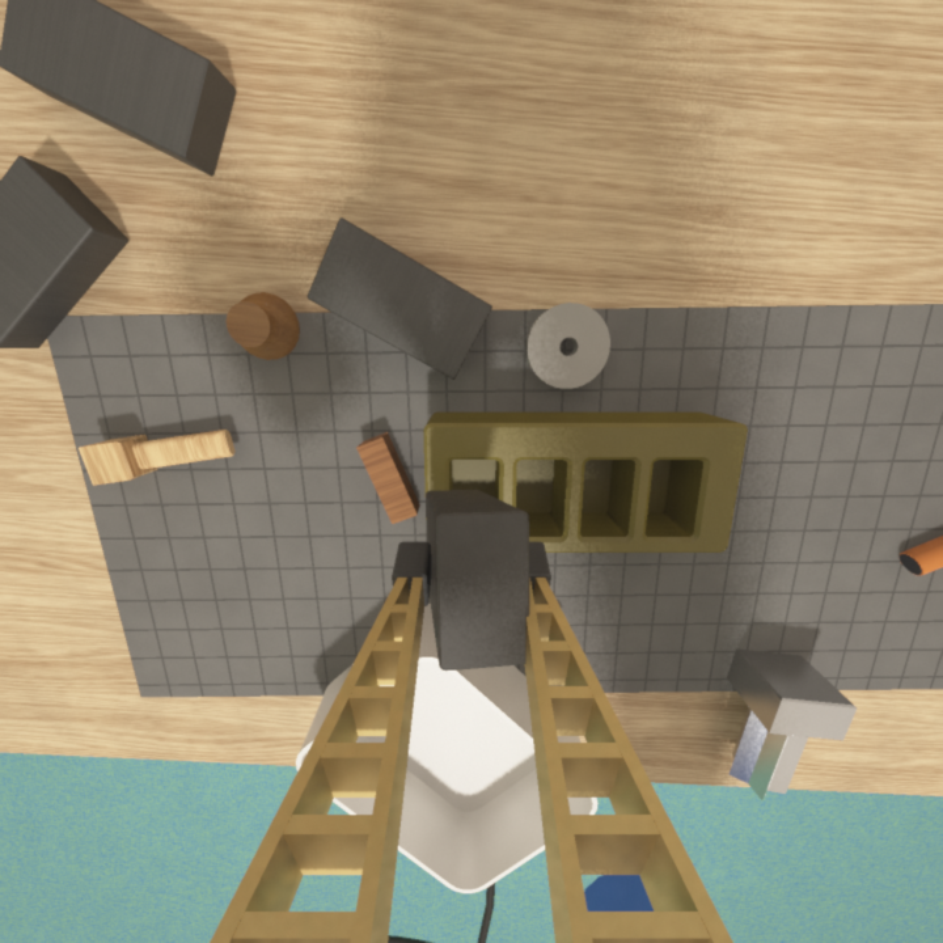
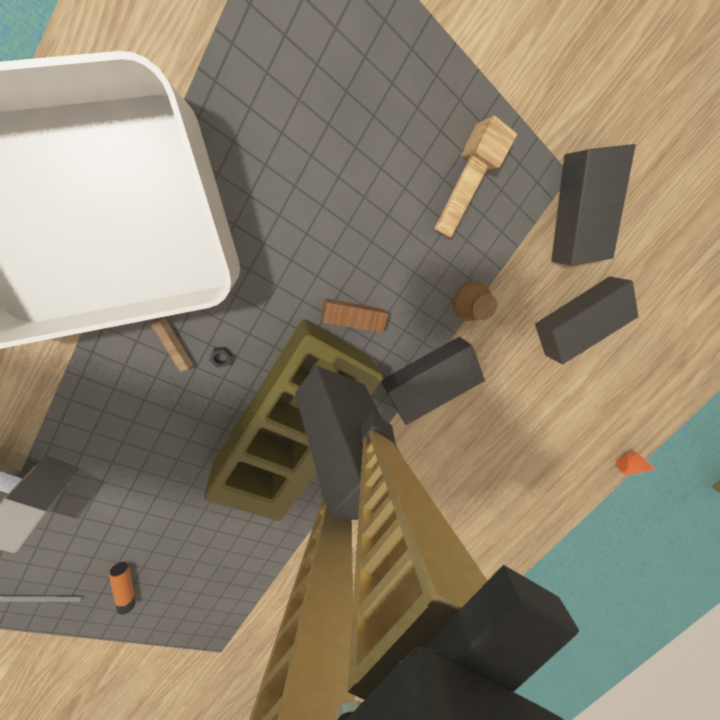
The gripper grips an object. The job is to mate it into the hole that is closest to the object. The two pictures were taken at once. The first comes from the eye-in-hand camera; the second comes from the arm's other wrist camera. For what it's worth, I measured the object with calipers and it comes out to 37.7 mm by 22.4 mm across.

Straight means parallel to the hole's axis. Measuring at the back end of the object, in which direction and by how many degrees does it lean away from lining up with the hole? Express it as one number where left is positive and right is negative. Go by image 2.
-4°
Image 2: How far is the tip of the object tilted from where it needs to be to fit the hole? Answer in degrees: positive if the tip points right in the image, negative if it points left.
-4°
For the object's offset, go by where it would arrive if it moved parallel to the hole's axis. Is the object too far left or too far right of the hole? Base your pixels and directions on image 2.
right
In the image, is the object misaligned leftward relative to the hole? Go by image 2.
No
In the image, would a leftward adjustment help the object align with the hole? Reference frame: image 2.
Yes
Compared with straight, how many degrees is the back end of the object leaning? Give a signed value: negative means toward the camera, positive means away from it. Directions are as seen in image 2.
+16°
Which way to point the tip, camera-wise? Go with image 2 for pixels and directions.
Away from the camera.
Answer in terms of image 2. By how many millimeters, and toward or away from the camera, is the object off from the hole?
9.3 mm toward the camera.
